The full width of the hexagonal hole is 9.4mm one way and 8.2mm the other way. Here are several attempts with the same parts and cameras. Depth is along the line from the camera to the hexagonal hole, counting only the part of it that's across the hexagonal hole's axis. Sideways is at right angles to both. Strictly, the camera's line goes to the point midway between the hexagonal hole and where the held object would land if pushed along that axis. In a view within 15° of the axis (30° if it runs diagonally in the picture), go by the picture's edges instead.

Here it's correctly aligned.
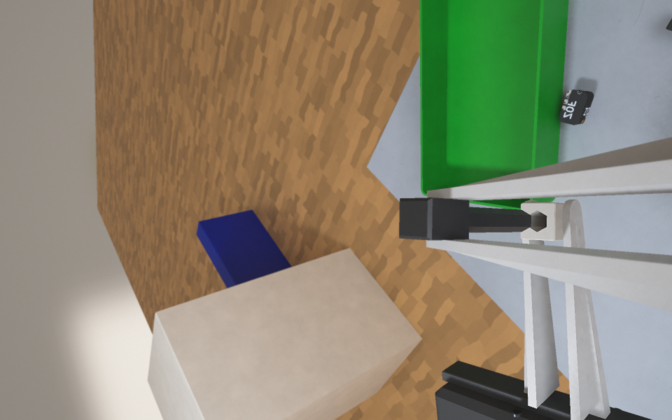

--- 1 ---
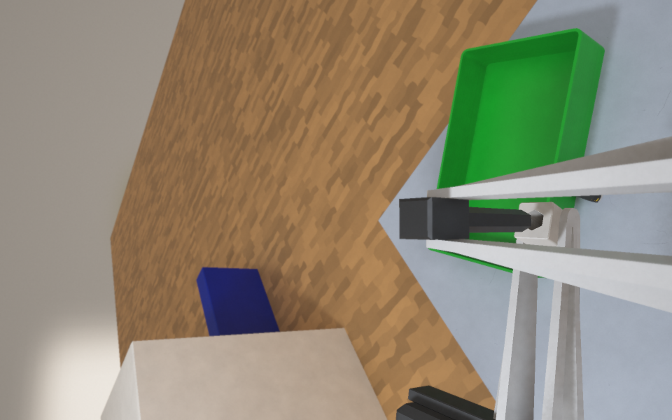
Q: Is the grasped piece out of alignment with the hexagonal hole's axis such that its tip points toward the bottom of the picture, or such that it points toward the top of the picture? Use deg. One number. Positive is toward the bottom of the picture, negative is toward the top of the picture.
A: -14
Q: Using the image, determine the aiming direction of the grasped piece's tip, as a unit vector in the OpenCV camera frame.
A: [0.76, 0.03, 0.64]
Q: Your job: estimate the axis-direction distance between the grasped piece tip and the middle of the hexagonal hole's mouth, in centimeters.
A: 0.8

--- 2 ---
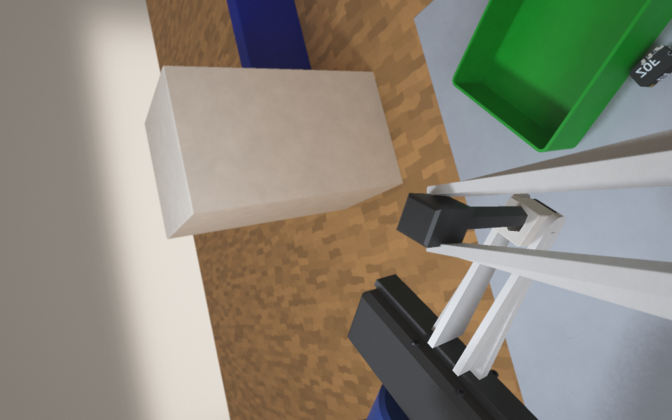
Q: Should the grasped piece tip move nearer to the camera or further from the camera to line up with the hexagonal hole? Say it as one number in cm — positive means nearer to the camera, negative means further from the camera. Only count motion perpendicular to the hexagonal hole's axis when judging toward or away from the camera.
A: -0.2
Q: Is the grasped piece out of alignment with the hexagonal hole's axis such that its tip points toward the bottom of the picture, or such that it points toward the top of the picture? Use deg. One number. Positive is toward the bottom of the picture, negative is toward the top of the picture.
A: -2
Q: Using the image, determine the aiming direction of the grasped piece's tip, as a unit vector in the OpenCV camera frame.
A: [0.74, 0.00, 0.68]
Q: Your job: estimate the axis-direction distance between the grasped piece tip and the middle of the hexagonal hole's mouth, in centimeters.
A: 0.1

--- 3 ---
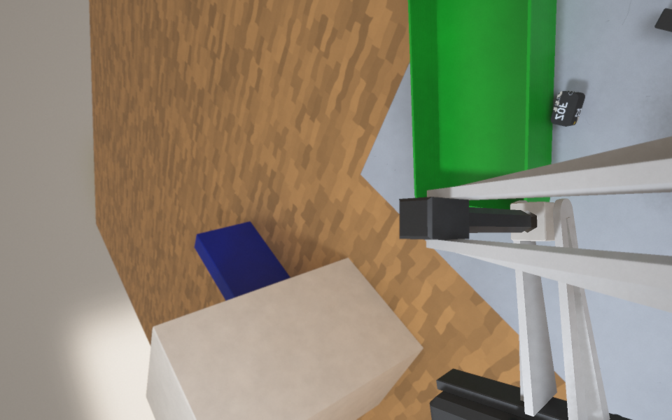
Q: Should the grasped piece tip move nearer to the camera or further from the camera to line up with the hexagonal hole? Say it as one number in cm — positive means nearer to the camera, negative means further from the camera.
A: 0.0
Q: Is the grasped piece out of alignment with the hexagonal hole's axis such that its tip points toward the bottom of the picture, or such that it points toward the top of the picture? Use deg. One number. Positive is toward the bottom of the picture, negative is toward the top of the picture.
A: 0
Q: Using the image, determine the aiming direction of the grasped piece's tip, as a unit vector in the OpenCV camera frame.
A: [0.76, 0.03, 0.65]
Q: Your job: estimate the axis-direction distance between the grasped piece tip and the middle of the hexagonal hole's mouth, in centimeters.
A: 0.5

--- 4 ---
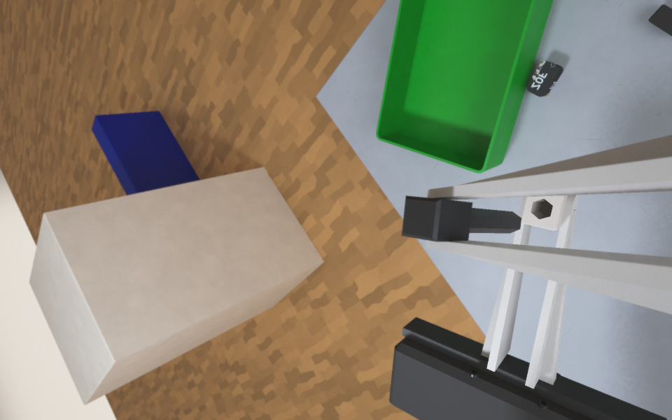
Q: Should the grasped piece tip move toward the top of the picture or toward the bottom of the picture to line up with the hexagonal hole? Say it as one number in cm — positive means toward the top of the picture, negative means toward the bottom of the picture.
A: 0.5
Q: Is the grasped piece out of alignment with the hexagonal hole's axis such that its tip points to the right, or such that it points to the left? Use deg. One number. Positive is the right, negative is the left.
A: 7
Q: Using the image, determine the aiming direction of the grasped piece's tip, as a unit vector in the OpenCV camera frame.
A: [0.70, 0.05, 0.71]
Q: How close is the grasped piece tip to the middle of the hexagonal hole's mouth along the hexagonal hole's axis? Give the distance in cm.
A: Hard to tell from nearly end-on: roughly 1.4 to 3.6 cm. A look from the side would help.

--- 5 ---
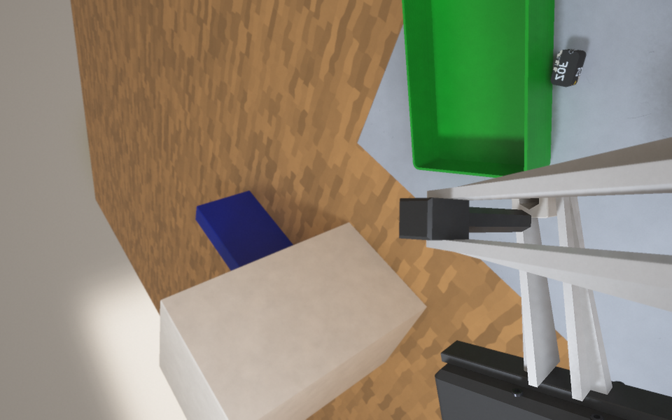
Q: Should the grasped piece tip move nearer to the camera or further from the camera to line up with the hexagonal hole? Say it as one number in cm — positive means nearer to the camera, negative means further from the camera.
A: 0.3
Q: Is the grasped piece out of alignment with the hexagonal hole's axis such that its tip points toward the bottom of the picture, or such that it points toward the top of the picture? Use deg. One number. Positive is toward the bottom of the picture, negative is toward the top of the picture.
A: 5
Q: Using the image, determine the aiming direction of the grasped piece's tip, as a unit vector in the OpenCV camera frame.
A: [0.76, 0.03, 0.64]
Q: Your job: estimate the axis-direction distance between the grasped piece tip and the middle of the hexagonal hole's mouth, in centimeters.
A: 0.2

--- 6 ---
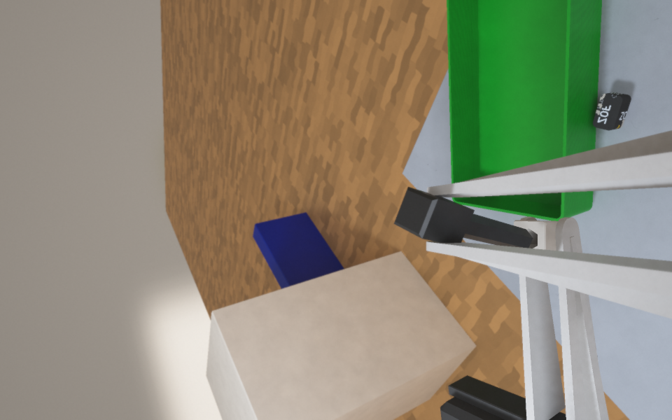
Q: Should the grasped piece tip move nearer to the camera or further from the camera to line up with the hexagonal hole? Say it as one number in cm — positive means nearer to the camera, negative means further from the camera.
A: -0.3
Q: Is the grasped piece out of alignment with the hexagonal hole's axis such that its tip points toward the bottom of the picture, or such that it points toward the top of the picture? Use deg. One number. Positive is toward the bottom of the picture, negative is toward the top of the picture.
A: 8
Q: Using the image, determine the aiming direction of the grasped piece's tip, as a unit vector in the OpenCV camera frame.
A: [0.76, 0.17, 0.63]
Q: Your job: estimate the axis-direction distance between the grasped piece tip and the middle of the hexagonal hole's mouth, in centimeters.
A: 0.8
